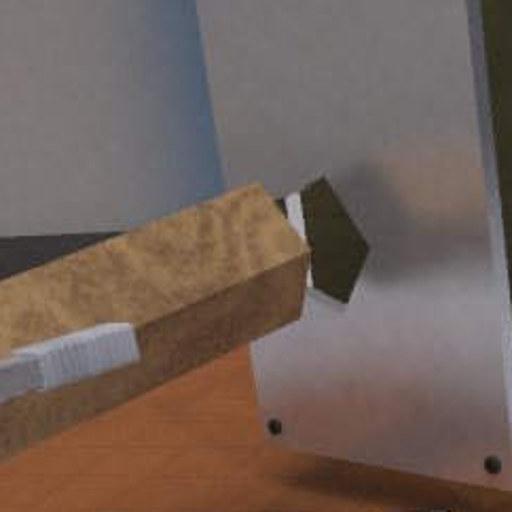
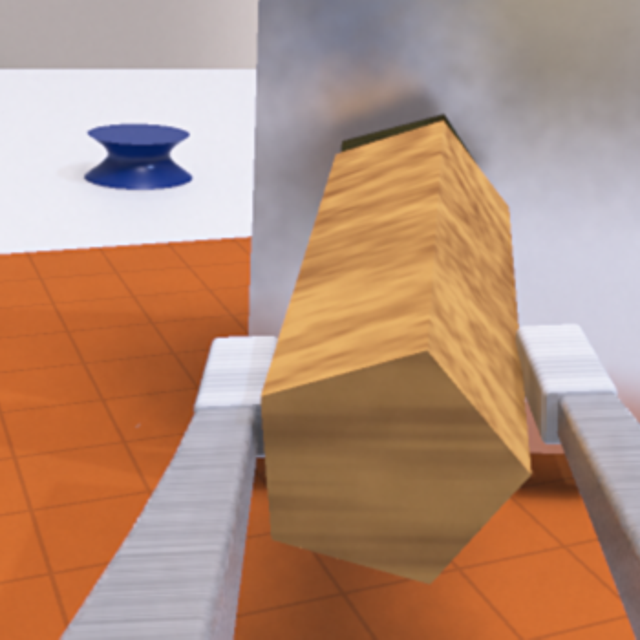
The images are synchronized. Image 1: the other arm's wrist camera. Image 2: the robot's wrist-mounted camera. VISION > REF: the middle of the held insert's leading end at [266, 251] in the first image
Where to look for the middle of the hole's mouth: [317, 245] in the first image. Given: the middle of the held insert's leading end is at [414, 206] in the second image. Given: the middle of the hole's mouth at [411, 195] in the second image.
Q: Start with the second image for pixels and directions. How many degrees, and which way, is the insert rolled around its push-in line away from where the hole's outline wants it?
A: 4.7° counterclockwise.

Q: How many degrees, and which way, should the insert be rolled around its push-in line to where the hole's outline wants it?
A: 4.7° clockwise.
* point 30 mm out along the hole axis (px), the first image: [214, 275]
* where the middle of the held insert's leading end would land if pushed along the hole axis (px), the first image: [315, 237]

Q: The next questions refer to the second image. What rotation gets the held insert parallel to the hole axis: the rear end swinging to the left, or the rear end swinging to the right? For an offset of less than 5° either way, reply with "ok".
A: right

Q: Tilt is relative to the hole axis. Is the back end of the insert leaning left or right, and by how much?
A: Left, 6.2°
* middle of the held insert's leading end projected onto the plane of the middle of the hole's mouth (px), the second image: [409, 186]

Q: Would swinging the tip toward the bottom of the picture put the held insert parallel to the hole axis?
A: yes

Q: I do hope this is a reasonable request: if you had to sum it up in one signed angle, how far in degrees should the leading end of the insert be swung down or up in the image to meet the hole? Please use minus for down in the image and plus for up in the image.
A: -7.4°
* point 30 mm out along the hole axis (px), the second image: [423, 242]
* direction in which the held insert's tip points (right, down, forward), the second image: [0.06, -0.39, 0.92]

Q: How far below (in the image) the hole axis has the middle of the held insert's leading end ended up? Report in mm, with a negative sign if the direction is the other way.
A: -1.8
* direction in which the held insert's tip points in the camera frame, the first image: [0.68, -0.39, 0.62]

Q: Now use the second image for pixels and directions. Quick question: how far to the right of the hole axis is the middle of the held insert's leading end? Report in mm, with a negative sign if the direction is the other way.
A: -0.4

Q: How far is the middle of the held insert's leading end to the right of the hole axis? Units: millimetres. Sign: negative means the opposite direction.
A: -0.4
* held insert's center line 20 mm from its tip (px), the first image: [191, 283]
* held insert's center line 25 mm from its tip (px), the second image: [407, 269]

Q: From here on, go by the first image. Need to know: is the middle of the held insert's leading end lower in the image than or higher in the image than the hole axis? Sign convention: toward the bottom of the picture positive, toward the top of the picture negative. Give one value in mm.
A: -1.8

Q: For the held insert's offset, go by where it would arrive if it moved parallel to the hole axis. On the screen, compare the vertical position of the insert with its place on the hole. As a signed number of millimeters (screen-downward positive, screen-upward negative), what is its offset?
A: -1.8 mm
